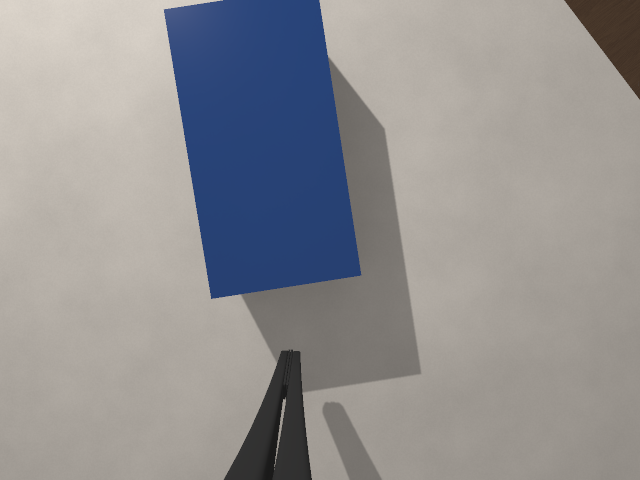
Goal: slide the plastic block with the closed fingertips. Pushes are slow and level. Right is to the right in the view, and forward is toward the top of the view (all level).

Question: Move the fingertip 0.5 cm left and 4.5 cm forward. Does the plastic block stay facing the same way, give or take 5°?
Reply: Yes

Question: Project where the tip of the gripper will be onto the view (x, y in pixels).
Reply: (278, 249)

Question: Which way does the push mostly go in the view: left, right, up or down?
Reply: up

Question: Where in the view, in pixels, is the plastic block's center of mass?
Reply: (270, 155)

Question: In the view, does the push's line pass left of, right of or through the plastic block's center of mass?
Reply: Through it

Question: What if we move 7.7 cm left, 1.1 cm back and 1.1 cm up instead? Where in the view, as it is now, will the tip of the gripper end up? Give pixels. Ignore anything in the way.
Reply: (91, 395)

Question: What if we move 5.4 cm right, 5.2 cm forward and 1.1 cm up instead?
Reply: (426, 233)

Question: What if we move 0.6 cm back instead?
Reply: (290, 370)

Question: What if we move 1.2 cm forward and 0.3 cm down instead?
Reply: (291, 325)

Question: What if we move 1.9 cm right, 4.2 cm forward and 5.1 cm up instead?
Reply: (344, 270)

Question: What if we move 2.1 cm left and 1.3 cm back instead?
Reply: (240, 387)
